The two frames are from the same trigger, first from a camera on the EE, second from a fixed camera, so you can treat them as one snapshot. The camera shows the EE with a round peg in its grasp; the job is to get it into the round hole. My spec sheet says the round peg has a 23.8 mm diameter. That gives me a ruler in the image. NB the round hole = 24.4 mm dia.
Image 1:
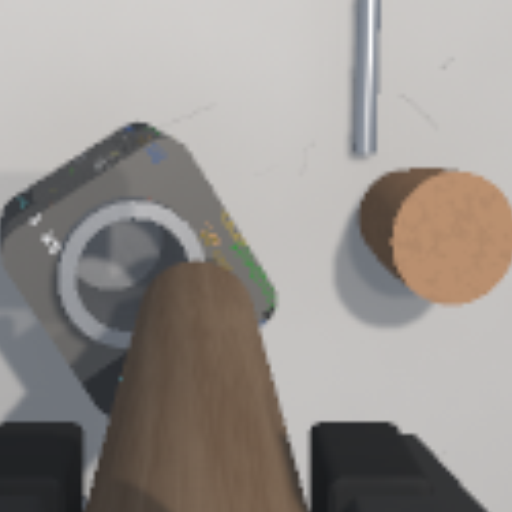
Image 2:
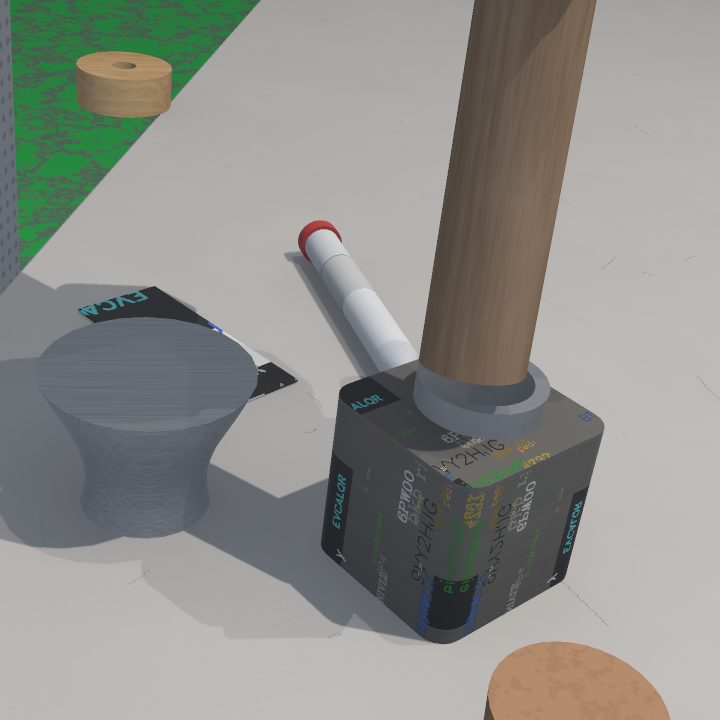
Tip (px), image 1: [196, 318]
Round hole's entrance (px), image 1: [133, 275]
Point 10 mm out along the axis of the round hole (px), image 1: [139, 286]
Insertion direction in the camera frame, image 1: [-0.20, -0.05, 0.98]
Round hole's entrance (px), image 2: [483, 377]
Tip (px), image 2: [472, 366]
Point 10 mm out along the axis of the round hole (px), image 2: [490, 340]
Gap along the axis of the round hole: 10 mm
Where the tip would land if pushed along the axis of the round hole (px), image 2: [465, 404]
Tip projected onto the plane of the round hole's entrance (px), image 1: [187, 305]

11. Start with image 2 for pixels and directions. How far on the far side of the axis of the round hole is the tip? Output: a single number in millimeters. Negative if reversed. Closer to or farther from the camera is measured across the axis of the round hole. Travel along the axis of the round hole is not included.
-13

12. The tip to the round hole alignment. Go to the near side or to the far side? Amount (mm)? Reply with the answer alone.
13 mm to the far side

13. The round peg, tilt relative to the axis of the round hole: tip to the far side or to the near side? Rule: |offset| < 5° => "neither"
Near side

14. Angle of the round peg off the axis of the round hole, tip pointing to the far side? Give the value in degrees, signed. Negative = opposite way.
-12

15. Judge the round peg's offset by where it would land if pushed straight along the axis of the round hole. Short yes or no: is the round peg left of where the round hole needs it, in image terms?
Yes

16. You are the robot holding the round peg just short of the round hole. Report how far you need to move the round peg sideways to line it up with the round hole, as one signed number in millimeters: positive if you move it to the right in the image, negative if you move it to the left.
+3 mm

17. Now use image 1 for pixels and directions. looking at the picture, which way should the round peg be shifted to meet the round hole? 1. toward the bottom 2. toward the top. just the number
2

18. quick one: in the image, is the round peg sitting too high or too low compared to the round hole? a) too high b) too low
b
